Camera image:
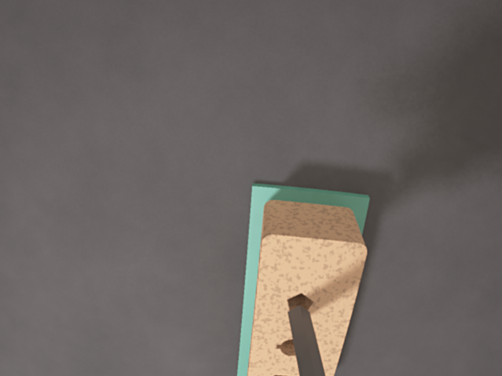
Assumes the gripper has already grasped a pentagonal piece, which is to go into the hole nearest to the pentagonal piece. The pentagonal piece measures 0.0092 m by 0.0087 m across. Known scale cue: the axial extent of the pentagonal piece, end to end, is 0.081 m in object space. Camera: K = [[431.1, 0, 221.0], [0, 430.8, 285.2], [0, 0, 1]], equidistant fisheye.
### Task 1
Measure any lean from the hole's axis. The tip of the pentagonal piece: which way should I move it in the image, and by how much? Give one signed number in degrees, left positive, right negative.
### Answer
-6°
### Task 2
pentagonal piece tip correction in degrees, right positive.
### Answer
6
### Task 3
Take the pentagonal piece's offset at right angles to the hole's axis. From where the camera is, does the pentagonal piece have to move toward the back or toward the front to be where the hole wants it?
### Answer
front
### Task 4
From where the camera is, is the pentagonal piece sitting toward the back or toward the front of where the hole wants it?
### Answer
back
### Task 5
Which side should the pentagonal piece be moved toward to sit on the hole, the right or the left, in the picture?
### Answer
right
